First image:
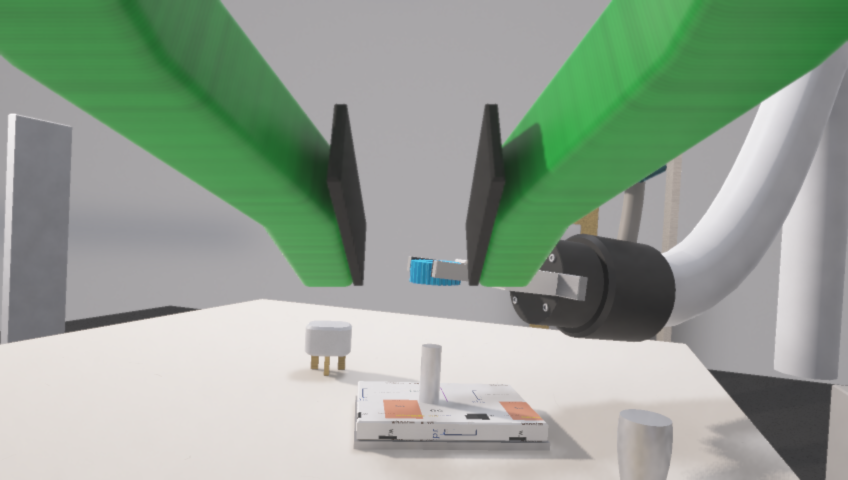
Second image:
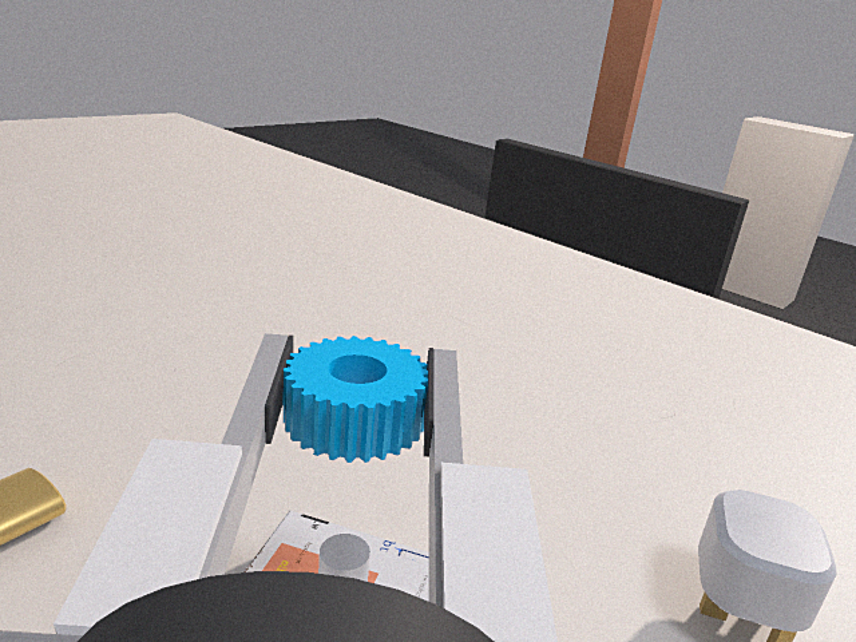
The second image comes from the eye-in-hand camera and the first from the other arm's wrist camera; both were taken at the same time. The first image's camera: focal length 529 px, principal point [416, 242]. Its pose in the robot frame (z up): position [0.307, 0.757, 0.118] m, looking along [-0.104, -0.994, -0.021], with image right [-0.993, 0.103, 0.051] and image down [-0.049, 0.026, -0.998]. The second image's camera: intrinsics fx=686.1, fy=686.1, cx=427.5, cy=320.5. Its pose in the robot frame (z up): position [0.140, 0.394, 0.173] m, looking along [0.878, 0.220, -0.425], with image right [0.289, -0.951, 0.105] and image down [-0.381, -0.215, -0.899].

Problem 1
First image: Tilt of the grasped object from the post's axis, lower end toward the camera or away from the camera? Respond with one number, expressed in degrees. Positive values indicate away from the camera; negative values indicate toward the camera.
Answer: 1
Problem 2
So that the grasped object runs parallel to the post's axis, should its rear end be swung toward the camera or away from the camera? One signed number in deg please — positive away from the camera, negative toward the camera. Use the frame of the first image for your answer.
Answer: 1
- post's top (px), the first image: [431, 345]
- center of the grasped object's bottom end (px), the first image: [435, 282]
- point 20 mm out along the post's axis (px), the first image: [433, 313]
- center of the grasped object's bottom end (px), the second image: [354, 419]
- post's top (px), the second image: [344, 551]
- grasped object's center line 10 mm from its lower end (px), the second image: [357, 380]
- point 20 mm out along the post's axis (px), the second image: [349, 486]
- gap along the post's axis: 38.6 mm
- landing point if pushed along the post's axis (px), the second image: [345, 551]
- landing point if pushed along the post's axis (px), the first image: [431, 345]
